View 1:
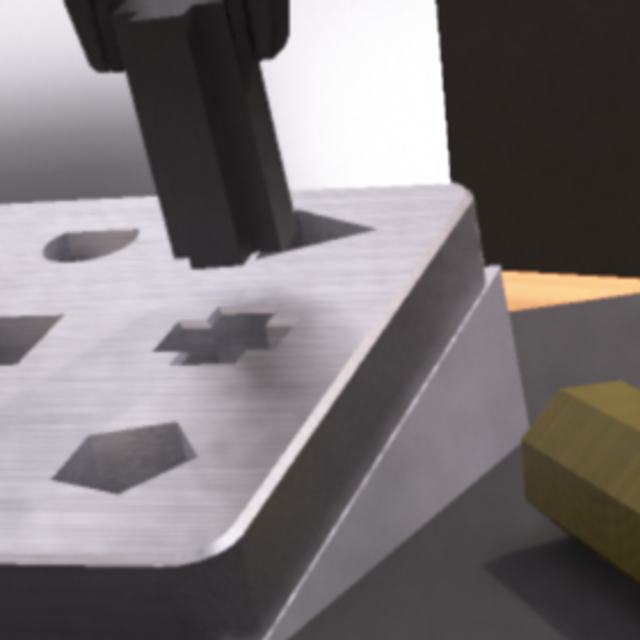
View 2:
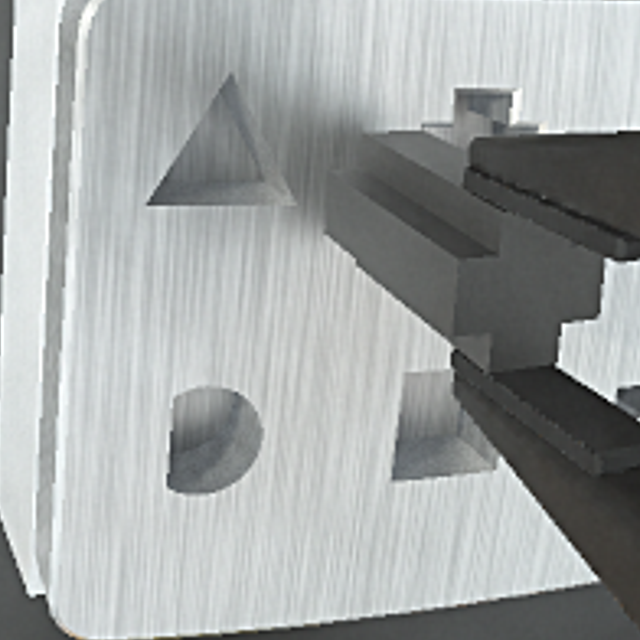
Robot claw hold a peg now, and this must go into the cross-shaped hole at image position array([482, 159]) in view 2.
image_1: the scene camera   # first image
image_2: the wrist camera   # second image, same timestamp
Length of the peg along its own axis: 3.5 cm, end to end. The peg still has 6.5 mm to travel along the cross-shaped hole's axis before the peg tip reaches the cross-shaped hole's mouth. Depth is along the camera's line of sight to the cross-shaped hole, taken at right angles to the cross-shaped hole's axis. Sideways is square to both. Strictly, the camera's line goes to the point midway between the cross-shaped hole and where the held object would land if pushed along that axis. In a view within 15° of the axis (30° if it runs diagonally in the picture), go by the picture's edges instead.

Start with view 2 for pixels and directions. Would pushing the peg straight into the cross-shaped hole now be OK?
Not yet. Twist the peg 2 degrees clockwise, as seen from its back end. Shift the peg 0.0093 m up in the image and 0.0125 m farther from the camera. Then slide it straight in.
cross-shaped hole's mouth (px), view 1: [226, 334]
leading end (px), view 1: [236, 244]
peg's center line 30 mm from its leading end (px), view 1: [185, 35]
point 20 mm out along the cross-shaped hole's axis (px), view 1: [194, 195]
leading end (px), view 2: [389, 197]
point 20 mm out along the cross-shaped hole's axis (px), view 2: [561, 194]
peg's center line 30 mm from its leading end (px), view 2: [507, 274]
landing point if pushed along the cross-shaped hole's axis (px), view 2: [369, 185]
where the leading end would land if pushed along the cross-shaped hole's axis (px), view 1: [245, 286]
